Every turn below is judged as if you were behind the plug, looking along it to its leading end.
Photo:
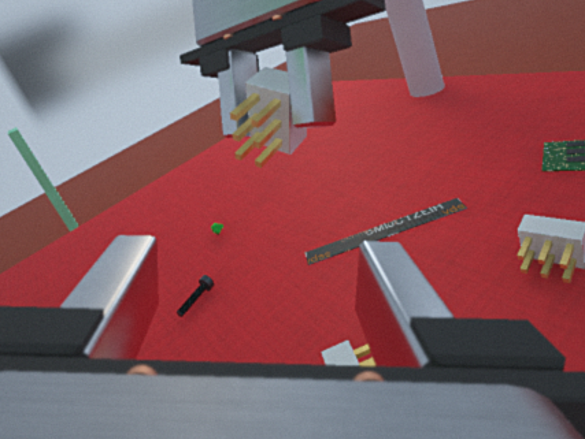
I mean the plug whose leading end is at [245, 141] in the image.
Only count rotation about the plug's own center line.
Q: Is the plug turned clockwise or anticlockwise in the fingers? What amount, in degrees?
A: anticlockwise, 25 deg
